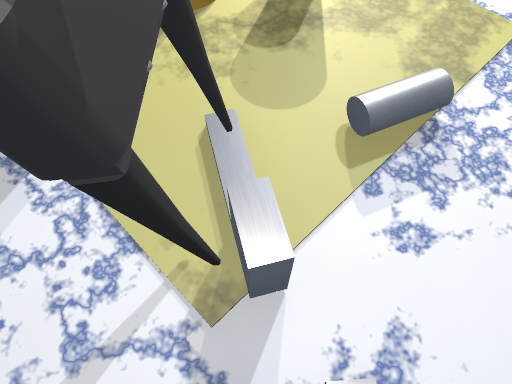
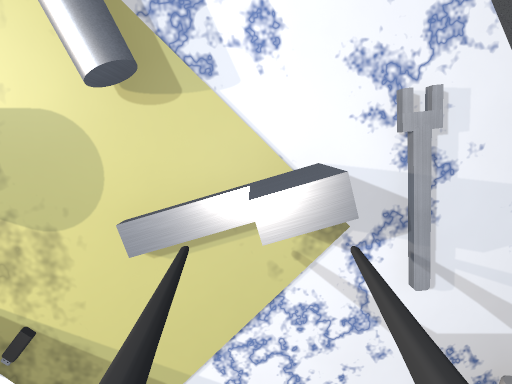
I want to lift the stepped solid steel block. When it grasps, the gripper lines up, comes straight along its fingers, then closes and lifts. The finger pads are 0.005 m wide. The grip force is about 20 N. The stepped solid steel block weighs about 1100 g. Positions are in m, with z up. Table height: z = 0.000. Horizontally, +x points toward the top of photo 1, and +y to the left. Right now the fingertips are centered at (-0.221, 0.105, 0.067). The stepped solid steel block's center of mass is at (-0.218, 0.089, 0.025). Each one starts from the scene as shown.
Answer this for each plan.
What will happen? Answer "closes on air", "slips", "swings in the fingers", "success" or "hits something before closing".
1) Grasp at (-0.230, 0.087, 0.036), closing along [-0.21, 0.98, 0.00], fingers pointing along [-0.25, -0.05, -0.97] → success
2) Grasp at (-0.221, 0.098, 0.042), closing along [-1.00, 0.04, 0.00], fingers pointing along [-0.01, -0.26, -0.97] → slips
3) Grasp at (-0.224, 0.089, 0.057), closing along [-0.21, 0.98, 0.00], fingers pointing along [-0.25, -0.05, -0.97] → success
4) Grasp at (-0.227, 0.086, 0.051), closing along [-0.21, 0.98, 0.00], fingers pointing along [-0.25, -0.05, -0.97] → success
